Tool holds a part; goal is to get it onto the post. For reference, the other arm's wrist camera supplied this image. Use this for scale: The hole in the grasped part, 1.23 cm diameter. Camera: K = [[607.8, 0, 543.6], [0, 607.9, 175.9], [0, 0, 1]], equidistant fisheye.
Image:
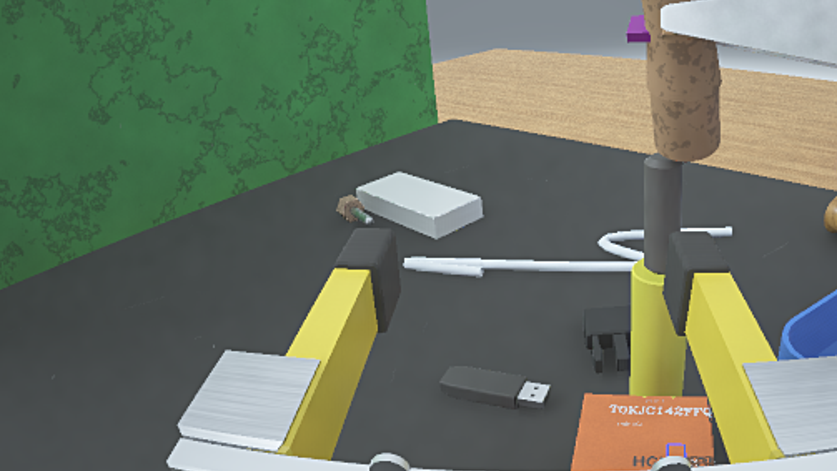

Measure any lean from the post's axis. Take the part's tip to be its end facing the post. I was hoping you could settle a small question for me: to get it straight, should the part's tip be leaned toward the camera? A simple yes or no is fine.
Yes

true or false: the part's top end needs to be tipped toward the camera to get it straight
false

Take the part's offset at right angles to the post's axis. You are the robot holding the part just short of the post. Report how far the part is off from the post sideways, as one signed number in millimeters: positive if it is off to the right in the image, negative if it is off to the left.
+7.3 mm

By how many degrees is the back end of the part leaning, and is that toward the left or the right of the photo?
3°, toward the left.

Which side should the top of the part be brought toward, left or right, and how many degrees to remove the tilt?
Right, 3°
